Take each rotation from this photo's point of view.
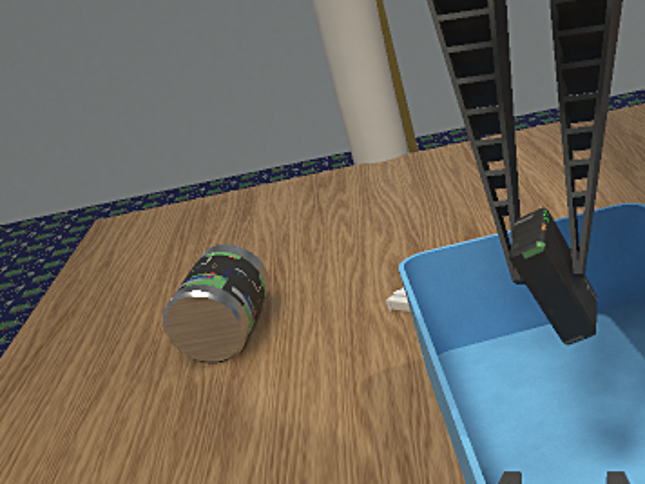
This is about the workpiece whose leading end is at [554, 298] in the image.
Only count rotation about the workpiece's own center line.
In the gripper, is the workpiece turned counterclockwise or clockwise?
Counterclockwise
